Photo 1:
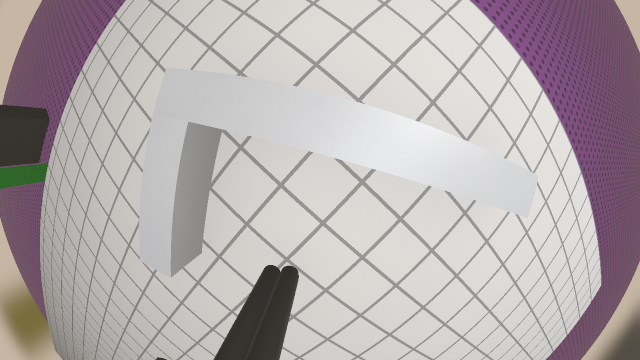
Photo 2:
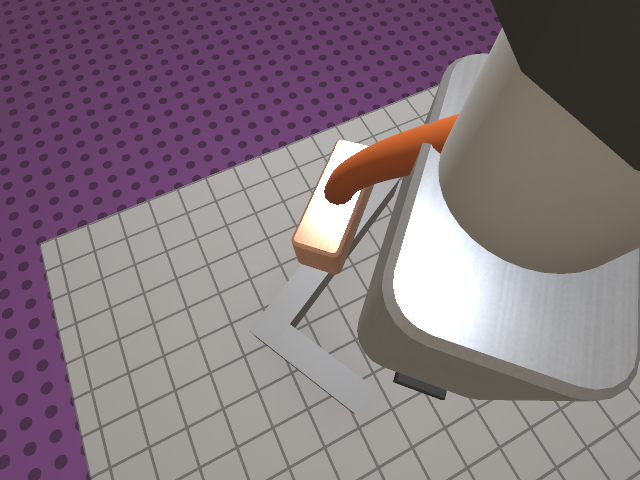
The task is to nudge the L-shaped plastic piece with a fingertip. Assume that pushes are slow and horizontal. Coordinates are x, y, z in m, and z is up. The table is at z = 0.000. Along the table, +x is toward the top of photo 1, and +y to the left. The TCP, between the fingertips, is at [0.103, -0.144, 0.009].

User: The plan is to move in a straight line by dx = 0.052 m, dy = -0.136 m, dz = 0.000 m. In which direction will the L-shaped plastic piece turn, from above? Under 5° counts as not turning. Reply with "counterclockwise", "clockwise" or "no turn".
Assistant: counterclockwise

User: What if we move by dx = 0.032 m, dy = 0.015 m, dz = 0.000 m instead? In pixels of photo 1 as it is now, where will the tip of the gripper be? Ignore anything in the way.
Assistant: [245, 207]

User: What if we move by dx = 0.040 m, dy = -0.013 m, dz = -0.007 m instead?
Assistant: [308, 187]

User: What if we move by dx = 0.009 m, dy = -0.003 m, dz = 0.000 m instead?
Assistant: [286, 256]

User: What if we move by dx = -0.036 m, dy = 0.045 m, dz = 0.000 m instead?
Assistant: [209, 317]
